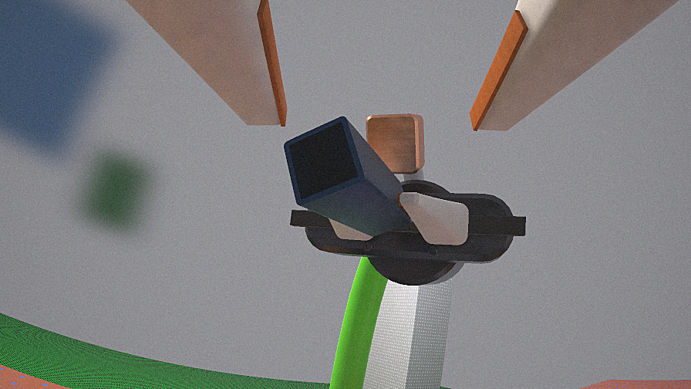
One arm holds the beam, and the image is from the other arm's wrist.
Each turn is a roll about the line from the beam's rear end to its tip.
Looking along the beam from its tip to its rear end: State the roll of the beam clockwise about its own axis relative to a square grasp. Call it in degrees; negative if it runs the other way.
-22
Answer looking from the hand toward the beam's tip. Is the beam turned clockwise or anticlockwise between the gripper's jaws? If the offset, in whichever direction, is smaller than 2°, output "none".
clockwise
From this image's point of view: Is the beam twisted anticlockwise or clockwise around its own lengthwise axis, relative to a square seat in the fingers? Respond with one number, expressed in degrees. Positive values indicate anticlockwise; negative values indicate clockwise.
+22
